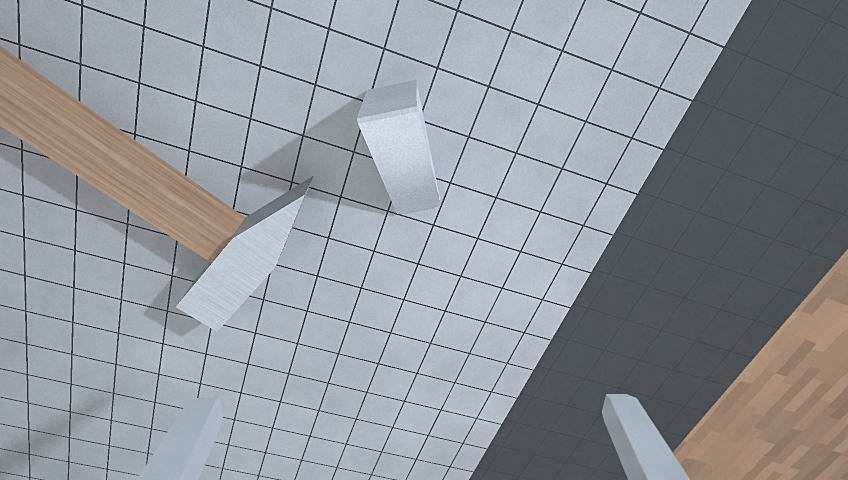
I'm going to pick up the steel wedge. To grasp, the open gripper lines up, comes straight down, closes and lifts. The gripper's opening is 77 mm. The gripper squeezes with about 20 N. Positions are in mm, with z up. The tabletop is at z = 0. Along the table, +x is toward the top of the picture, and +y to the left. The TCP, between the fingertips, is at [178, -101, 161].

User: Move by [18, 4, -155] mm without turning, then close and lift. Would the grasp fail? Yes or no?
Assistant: No

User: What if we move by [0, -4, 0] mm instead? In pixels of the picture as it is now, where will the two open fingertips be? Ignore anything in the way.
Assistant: [239, 406] and [621, 402]

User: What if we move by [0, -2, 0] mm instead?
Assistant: [230, 406] and [612, 403]
